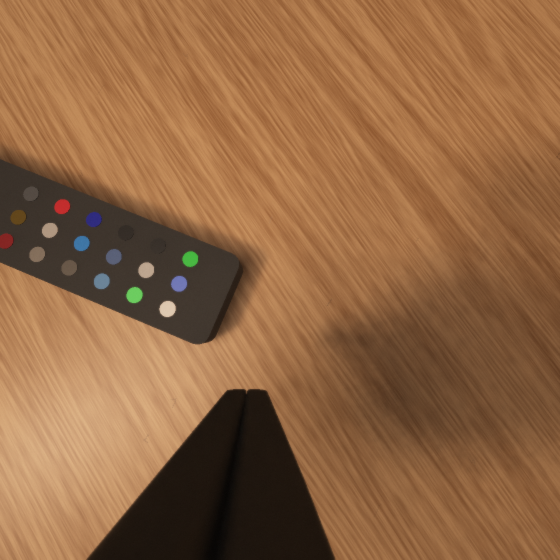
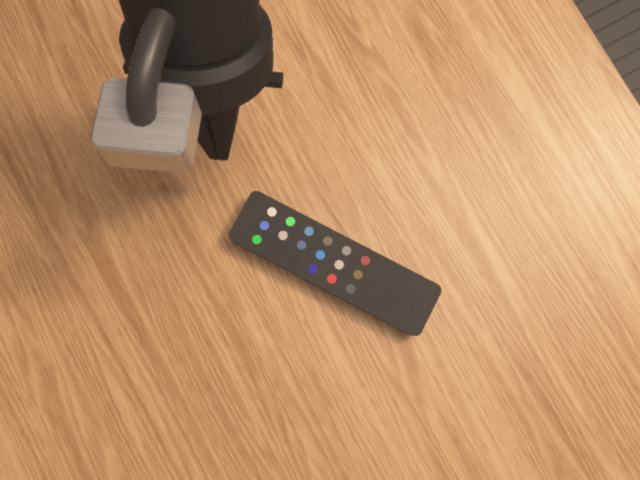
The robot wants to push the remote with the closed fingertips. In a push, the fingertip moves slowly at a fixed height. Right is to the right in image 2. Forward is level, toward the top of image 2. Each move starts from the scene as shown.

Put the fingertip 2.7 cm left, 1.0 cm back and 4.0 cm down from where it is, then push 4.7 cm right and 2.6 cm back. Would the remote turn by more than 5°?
No.

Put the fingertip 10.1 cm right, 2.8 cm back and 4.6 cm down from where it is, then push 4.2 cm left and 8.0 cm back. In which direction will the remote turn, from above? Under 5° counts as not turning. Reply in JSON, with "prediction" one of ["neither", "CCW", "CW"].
{"prediction": "CCW"}

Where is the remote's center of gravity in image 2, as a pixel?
(334, 263)

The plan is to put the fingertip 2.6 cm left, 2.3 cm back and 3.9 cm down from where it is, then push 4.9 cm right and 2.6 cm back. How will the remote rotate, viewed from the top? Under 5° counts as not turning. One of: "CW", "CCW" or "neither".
neither

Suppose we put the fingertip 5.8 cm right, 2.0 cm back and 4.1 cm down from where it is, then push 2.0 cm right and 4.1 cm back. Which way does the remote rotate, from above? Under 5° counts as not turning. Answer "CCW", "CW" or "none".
CCW

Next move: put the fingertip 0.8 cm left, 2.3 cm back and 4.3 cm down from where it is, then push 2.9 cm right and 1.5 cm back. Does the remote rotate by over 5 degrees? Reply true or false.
false

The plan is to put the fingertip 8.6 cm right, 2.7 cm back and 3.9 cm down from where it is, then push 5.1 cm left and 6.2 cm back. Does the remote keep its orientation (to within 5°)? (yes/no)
no

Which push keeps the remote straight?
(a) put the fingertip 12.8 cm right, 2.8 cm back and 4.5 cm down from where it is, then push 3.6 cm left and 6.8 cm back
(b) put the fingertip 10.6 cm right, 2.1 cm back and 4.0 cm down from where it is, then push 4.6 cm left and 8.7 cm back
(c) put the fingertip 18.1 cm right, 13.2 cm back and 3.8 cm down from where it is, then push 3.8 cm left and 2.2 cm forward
(c)

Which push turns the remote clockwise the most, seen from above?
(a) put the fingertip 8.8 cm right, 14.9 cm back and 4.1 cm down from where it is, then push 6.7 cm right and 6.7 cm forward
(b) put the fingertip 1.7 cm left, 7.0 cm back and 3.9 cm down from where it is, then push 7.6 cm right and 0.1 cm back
(b)

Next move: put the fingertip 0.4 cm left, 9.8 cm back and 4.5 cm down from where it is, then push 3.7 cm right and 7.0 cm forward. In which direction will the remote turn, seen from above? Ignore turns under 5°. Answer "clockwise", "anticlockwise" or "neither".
clockwise

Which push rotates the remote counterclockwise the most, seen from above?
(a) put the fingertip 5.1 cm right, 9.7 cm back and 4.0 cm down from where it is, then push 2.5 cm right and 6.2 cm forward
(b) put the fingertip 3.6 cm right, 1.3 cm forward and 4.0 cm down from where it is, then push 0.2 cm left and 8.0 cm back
(b)
